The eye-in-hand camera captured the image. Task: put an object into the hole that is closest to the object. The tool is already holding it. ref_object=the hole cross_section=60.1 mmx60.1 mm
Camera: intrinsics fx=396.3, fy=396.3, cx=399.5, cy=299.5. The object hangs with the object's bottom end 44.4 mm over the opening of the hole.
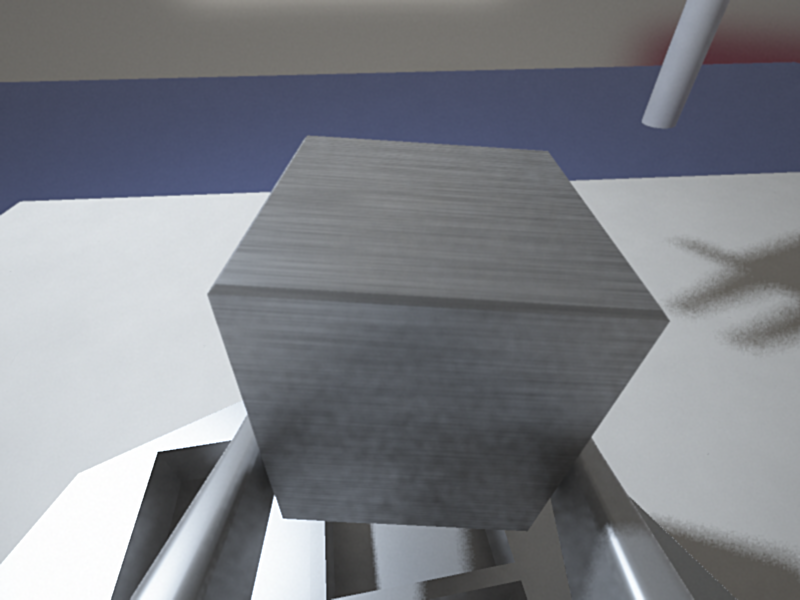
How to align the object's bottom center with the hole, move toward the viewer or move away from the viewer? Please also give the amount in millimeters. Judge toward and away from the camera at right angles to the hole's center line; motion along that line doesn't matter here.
away, 0.9 mm

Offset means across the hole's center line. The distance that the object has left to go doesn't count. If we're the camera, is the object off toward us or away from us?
toward us

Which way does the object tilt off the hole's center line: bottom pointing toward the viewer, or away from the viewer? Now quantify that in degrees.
0°

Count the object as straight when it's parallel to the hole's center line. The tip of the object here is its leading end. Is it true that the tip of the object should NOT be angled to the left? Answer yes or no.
yes

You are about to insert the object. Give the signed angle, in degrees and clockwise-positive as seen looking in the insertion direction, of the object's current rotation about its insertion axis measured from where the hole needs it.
+11°

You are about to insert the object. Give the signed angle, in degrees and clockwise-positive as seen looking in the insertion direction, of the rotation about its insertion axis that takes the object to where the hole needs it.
-11°
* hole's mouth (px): (406, 485)
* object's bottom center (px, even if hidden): (407, 419)
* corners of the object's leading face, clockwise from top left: (327, 344), (488, 353), (521, 528), (288, 516)
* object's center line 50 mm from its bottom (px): (422, 286)
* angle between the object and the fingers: 91°
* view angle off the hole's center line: 24°
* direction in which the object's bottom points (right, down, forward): [-0.05, 0.76, 0.65]
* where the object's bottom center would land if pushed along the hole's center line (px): (406, 487)
